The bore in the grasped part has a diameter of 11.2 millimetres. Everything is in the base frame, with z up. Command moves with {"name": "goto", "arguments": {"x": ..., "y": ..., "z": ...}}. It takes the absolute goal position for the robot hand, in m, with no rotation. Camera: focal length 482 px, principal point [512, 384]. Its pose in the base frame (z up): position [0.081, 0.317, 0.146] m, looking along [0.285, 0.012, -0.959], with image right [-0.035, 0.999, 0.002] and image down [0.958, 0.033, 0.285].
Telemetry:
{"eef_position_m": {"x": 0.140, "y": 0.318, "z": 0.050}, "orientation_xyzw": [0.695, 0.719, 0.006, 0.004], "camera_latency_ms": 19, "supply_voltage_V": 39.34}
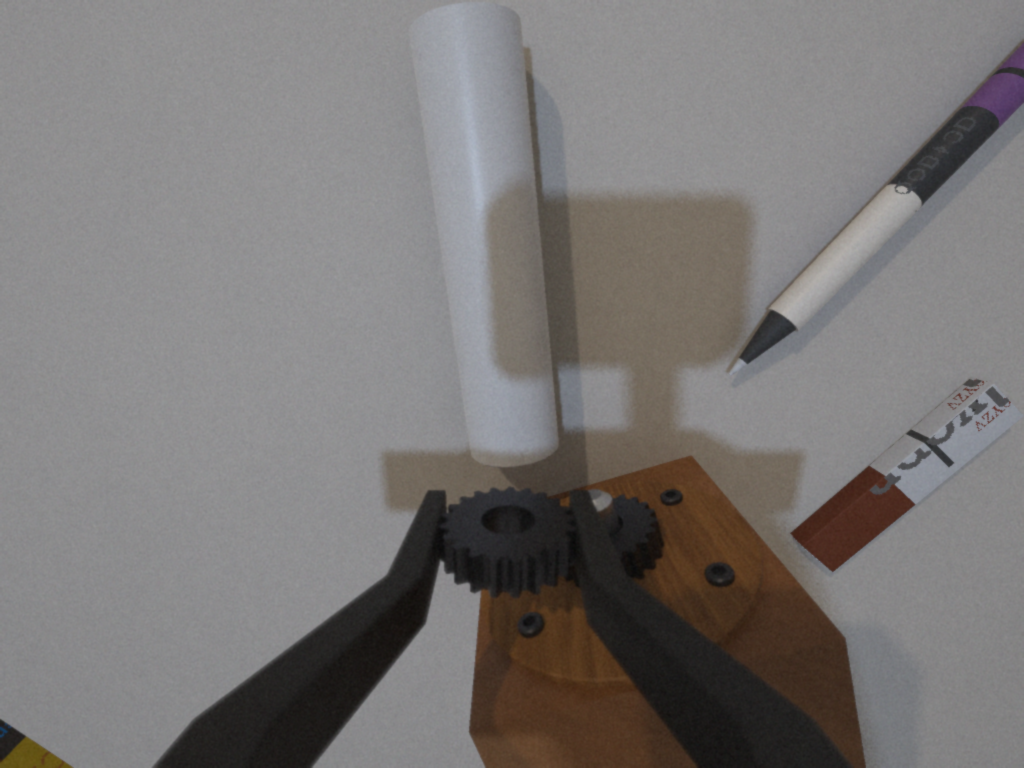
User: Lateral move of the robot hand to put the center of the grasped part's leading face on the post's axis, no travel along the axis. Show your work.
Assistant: Now at {"x": 0.140, "y": 0.318, "z": 0.050}
Move by {"x": -0.007, "y": 0.019, "z": -0.020}
x: 0.140 - 0.007 = 0.133
y: 0.318 + 0.019 = 0.337
z: 0.050 - 0.020 = 0.030
Answer: {"name": "goto", "arguments": {"x": 0.133, "y": 0.337, "z": 0.030}}
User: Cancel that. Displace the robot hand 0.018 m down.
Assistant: {"name": "goto", "arguments": {"x": 0.140, "y": 0.318, "z": 0.032}}
